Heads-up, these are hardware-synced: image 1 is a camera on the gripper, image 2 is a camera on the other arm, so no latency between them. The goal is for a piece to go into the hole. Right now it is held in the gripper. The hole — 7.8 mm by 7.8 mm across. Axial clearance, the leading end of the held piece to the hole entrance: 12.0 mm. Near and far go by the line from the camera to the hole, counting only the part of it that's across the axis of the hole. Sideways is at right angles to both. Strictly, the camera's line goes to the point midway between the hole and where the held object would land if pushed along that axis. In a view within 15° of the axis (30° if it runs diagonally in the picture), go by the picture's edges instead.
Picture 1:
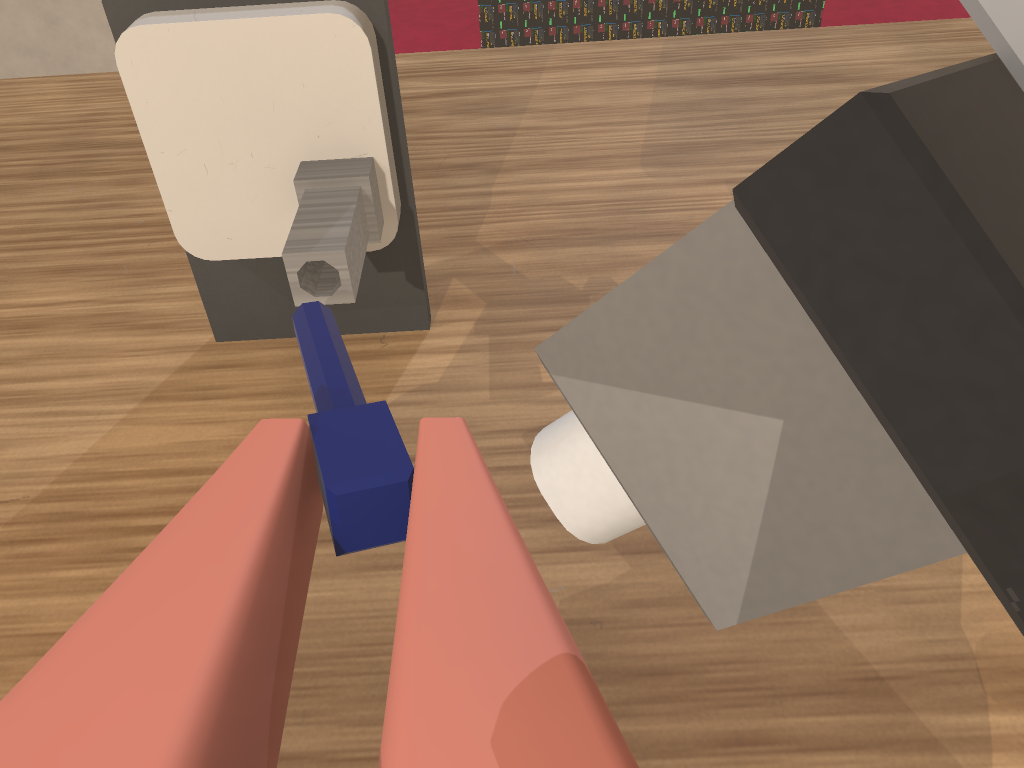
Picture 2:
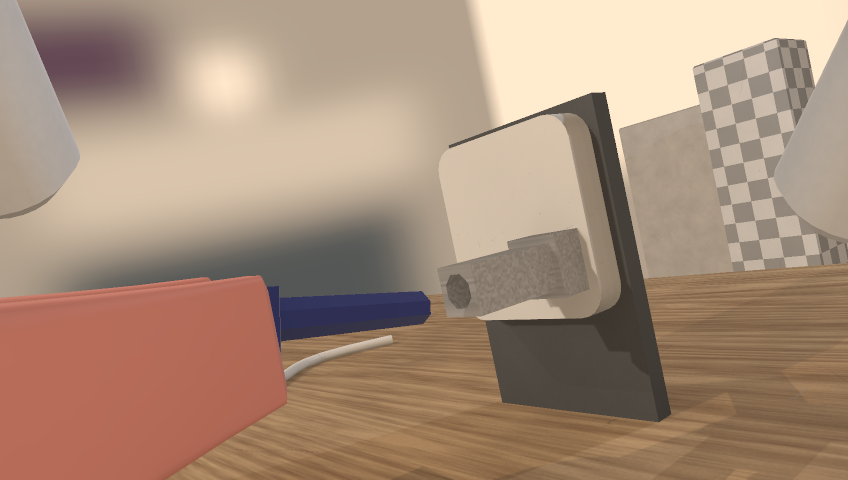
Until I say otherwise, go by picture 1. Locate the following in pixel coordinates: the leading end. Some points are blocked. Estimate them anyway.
x=312, y=318
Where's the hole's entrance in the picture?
x=319, y=279
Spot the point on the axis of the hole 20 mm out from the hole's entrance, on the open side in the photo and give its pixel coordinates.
x=301, y=342
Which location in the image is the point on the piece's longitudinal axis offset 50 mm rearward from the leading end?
x=360, y=467
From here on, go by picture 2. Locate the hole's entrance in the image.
x=458, y=291
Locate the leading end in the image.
x=418, y=307
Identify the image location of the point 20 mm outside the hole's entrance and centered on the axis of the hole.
x=386, y=313
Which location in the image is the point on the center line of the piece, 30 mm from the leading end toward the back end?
x=317, y=316
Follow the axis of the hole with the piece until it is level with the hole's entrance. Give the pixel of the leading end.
x=460, y=294
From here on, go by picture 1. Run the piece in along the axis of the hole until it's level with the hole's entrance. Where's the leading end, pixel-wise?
x=322, y=282
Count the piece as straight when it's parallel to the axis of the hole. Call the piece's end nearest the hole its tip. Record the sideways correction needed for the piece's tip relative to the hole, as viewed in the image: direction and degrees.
Right, 12°
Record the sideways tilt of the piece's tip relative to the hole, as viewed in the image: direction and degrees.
Left, 12°
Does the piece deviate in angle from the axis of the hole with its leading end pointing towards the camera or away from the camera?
Away
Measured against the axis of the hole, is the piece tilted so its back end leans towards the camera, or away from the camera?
Towards
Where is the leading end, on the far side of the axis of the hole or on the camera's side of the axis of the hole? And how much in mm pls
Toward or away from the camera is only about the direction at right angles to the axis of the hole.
Far side, 0.5 mm
